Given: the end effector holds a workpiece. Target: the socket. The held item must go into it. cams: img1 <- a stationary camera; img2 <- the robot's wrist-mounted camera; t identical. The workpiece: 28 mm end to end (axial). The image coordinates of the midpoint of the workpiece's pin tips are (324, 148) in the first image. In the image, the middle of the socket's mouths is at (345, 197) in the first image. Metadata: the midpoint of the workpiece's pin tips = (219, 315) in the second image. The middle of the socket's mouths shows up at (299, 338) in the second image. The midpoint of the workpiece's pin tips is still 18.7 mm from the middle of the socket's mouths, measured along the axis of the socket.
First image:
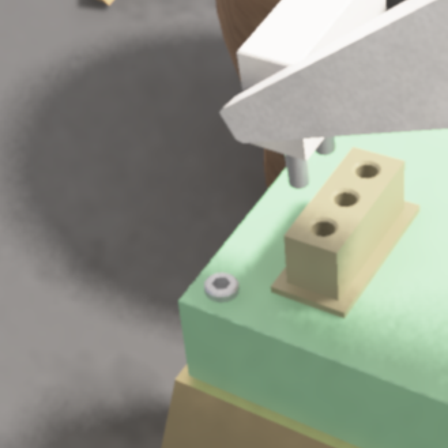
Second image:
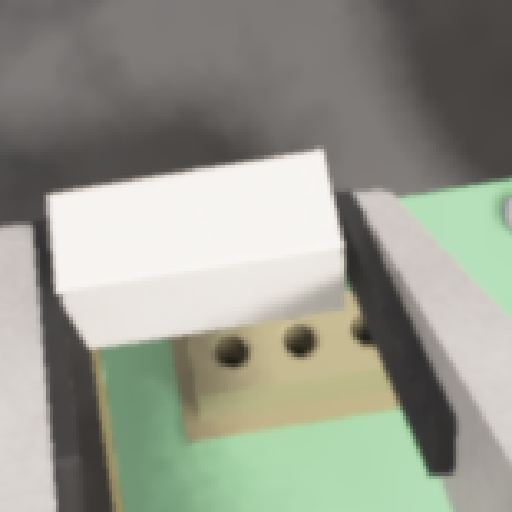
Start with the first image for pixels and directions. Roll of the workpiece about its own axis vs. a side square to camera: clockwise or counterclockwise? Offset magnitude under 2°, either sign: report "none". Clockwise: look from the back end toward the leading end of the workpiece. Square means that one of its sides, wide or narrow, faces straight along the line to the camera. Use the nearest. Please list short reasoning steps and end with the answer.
Across its leading end, its midline runs from (316, 145) to (333, 151)
Square to the camera, that would run from (315, 149) to (334, 147)
So it's rolled about 32° clockwise
Answer: Clockwise
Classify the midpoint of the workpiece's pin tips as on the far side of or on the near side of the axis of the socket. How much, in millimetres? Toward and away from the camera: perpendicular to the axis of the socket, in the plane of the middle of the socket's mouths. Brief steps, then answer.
The first image: leading end at (324, 148), socket at (345, 197)
The second image: leading end at (219, 315), socket at (299, 338)
Let g be the gap along the axis, d the offset away from the first image's camera, and s the offset to the right in the first image
s ≈ -2.9 mm
In the first image it looks 7.7 mm out along the axis: 0.74 g + 0.67 d + 0.01 s = 7.7
In the second image it looks -8.5 mm across the axis (right is positive): 0.68 d + 0.73 s = -8.5
Solving: g = 18.9 mm, d = -9.4 mm
Answer: Near side, 9.4 mm
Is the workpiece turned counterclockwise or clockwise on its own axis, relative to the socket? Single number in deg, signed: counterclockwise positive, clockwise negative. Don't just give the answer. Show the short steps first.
Across its leading end, its midline runs from (316, 145) to (333, 151)
Matched to the socket, that would run from (316, 146) to (333, 150)
So it's rolled about 2° clockwise
Answer: -2
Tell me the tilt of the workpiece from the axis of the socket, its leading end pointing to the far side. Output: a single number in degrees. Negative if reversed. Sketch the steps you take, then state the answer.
Leading end at (324, 148)
20 mm back along its center line: (315, 50)
If it were straight, that would be at (321, 43)
The difference has a component of 5.9 px to the near side
At about 4.0 px/mm, that's 5.9 / 4.0 = 1.5 mm
Its back end leans asin(1.5 / 20) = 4° that way, so its leading end points to the far side
Answer: +4
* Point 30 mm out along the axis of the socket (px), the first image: (341, 53)
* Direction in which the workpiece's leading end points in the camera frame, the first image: [0.28, 0.71, 0.65]
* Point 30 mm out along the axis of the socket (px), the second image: (311, 247)
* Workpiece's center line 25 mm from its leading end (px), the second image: (193, 232)
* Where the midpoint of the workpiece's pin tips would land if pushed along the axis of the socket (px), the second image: (220, 366)
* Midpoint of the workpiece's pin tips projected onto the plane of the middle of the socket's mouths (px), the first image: (328, 235)
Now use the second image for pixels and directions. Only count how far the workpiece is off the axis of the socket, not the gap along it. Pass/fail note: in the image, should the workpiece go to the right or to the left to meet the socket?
To the right
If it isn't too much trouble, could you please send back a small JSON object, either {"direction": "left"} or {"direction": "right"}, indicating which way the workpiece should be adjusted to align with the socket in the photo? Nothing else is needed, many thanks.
{"direction": "right"}
